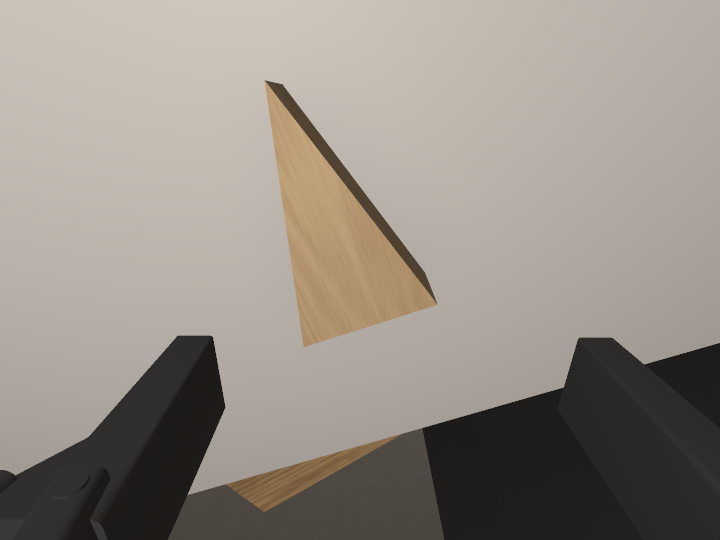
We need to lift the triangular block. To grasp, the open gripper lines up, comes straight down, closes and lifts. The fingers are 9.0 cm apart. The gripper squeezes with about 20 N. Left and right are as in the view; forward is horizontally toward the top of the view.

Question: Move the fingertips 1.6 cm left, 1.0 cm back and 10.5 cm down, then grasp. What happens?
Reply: It's held firmly, and lifts cleanly.

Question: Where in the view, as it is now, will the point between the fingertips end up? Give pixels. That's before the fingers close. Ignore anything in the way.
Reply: [345, 256]

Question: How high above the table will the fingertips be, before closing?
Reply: 1.9 cm

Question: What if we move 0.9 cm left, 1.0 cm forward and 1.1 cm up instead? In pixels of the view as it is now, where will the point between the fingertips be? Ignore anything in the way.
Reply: [358, 373]

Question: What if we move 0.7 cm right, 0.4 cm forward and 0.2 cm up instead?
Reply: [425, 367]

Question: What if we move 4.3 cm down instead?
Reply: [383, 296]

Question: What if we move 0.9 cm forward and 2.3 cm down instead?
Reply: [388, 299]

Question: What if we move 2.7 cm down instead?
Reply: [386, 318]
